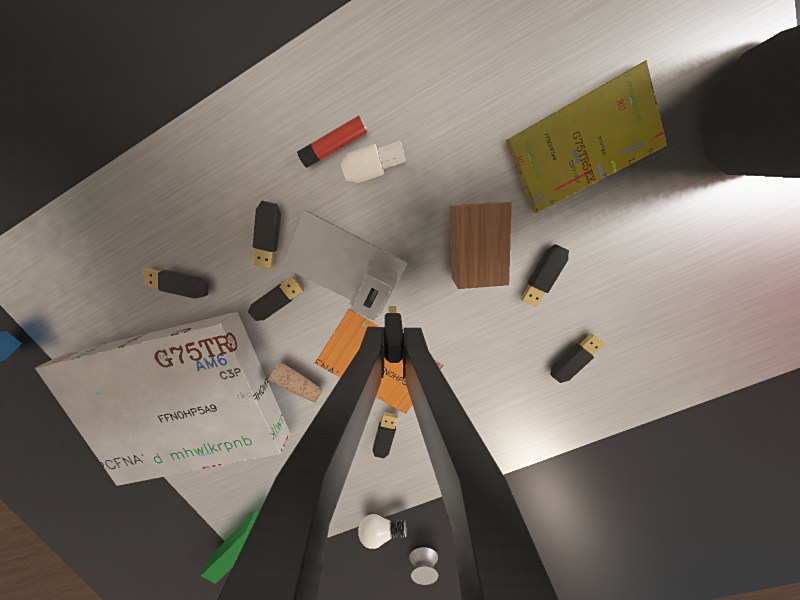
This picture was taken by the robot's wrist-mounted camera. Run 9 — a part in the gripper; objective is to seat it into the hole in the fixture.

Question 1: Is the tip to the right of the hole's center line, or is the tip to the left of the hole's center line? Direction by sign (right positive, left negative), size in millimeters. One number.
+14

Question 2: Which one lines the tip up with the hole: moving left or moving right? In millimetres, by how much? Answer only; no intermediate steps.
Left, 14 mm

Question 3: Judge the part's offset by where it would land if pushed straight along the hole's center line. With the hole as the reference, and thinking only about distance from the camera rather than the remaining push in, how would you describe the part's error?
Further from the camera than the target

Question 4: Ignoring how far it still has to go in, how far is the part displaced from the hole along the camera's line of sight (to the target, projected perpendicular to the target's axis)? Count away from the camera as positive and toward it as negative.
+4 mm

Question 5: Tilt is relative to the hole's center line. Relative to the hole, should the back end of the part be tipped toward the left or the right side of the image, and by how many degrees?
Toward the left side, 4 degrees

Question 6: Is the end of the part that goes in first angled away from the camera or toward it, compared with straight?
toward

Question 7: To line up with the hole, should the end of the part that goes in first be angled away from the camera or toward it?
away

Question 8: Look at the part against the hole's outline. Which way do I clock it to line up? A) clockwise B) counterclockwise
A

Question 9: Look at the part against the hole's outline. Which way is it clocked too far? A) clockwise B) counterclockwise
B

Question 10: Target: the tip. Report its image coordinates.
(392, 315)

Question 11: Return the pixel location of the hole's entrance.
(370, 298)

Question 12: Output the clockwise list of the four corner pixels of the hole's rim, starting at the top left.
(371, 287), (378, 291), (370, 308), (362, 305)

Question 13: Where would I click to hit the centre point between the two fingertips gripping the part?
(393, 343)

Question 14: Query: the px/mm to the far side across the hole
1.6

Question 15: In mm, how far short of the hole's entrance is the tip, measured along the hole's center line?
11 mm

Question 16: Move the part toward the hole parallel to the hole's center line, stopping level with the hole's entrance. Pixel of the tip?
(392, 309)

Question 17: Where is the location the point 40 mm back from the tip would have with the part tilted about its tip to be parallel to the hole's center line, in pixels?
(389, 343)
